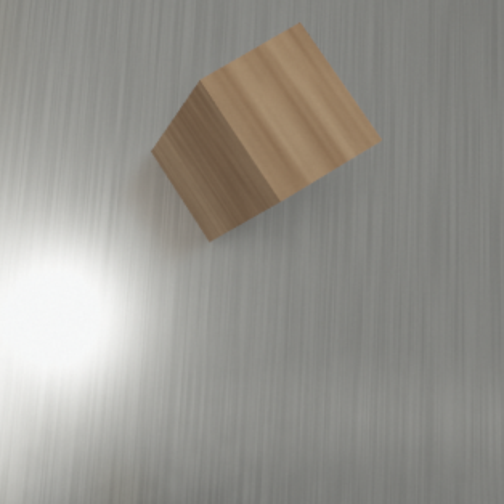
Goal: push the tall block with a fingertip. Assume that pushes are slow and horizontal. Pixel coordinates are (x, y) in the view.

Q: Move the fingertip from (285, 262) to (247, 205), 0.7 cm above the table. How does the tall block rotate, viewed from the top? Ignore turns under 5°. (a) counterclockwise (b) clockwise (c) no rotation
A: c
